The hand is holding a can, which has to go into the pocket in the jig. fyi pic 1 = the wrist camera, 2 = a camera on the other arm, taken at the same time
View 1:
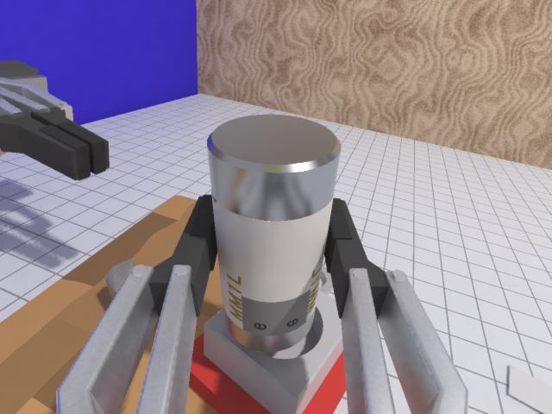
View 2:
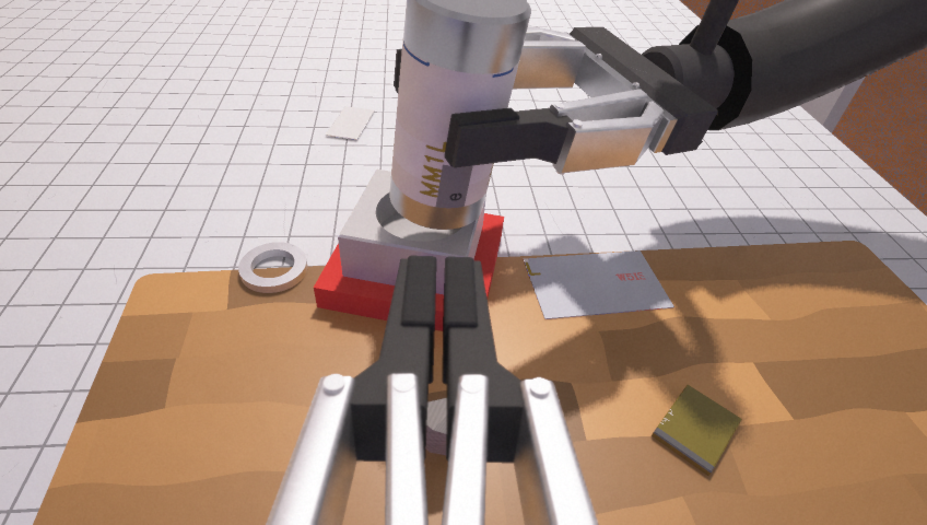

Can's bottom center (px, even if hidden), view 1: [269, 311]
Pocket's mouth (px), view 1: [280, 319]
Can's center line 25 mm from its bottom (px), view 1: [270, 283]
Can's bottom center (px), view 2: [436, 200]
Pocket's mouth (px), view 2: [422, 211]
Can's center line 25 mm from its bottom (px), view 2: [442, 164]
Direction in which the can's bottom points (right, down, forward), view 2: [-0.16, 0.69, 0.70]
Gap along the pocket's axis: 12.1 mm
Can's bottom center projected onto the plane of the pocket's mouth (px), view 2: [435, 217]
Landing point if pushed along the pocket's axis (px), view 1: [267, 324]
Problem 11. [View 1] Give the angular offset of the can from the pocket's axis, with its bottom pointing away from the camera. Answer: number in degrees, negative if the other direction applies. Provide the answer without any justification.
4.9
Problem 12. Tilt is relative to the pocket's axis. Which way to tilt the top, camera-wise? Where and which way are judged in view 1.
Away from the camera.
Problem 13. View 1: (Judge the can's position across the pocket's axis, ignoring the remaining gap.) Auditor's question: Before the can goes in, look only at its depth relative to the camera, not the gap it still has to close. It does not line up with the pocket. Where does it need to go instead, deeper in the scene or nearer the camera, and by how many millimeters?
Deeper in the scene, 6.1 mm
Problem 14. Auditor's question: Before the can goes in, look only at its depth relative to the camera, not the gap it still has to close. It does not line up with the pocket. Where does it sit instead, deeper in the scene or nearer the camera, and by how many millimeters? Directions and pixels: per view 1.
Nearer the camera, 6.1 mm
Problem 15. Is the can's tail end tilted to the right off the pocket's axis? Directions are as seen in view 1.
No
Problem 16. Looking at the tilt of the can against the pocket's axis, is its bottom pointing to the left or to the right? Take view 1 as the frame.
Right
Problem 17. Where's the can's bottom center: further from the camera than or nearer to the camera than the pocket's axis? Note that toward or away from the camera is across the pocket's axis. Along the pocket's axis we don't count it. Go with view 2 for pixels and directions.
Nearer
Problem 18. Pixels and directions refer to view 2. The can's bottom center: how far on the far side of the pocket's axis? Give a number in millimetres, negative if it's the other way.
-5.5
